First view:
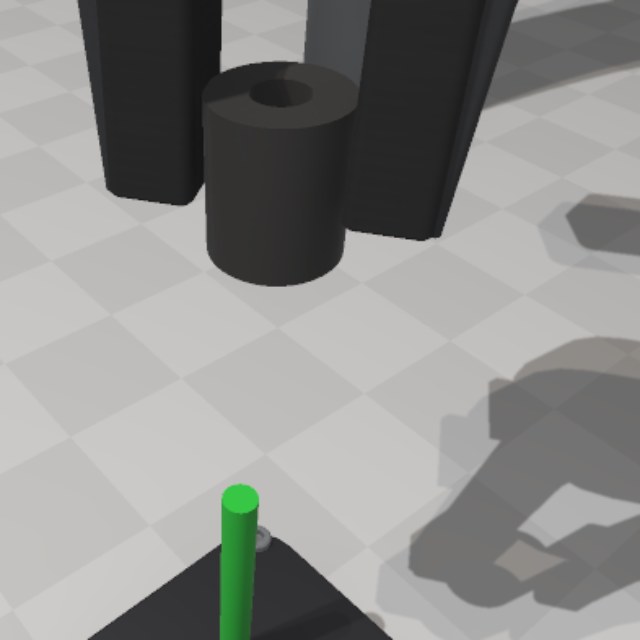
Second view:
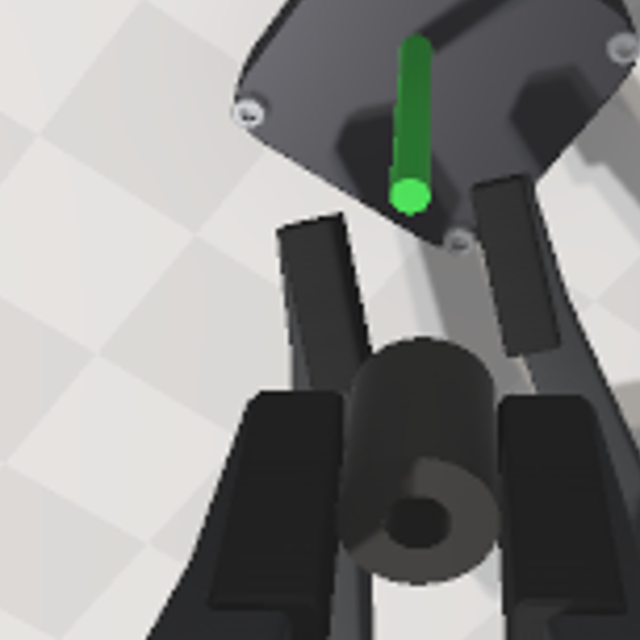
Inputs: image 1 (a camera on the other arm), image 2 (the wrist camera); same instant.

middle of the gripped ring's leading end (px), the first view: (274, 247)
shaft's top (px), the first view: (240, 498)
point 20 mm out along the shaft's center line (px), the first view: (243, 416)
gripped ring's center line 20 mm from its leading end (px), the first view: (281, 94)
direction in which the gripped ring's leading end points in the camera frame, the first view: [0.02, 0.72, 0.69]
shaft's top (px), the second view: (410, 196)
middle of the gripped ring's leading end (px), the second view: (423, 395)
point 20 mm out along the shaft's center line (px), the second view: (406, 269)
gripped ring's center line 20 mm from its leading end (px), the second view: (418, 521)
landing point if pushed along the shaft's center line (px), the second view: (427, 184)
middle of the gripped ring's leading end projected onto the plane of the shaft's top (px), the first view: (259, 491)

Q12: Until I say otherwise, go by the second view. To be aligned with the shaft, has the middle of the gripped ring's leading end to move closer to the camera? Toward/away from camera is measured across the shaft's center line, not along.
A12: no
